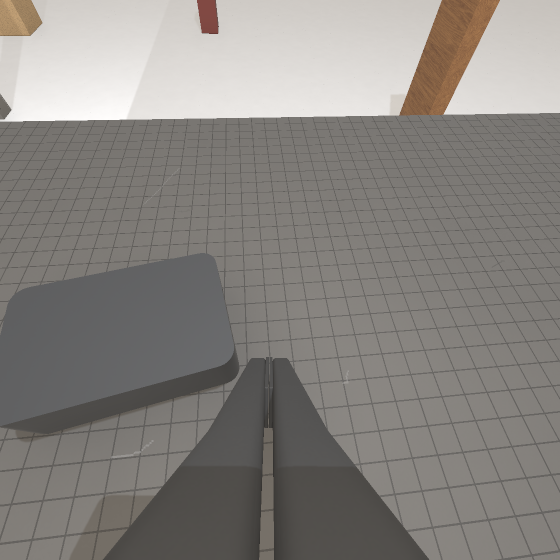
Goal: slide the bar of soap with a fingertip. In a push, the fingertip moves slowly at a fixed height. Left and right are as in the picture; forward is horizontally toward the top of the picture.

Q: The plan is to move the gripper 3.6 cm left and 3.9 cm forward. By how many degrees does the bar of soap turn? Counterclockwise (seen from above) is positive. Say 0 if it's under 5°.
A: 28
